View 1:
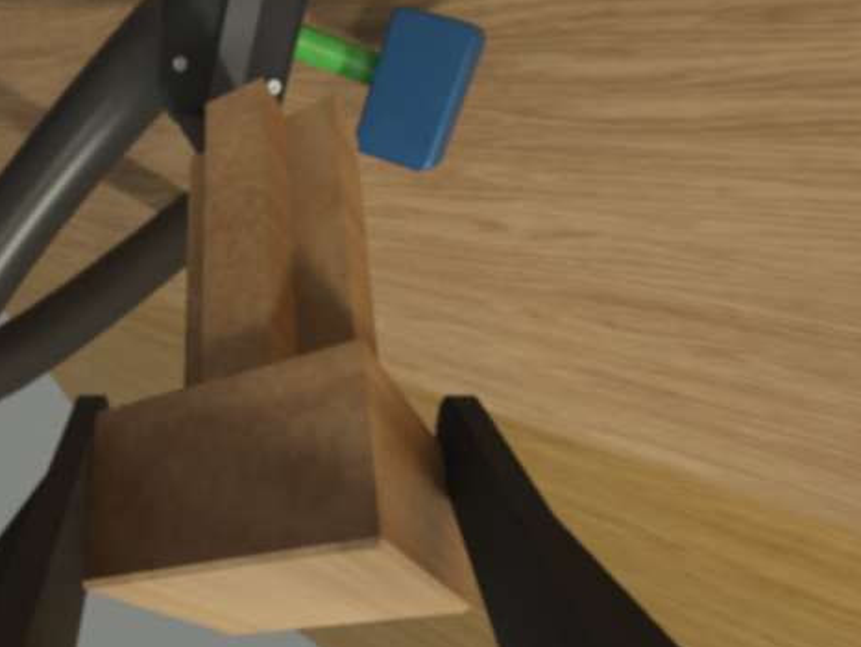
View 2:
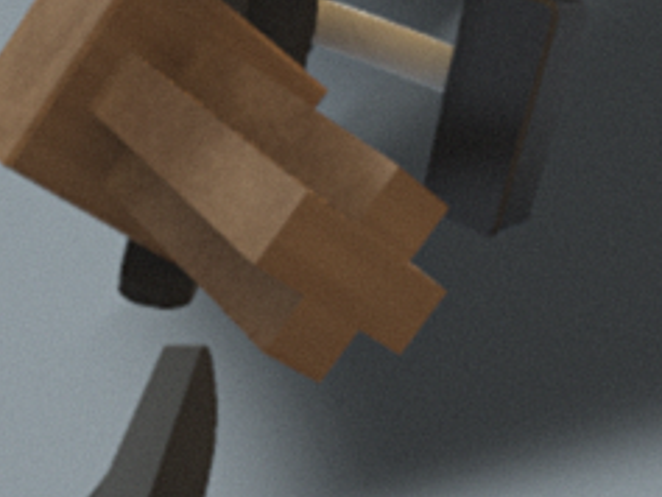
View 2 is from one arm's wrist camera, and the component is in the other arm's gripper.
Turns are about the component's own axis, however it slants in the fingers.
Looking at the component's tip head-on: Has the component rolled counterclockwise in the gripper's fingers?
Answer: no

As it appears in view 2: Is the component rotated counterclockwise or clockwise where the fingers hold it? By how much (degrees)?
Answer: 30° clockwise
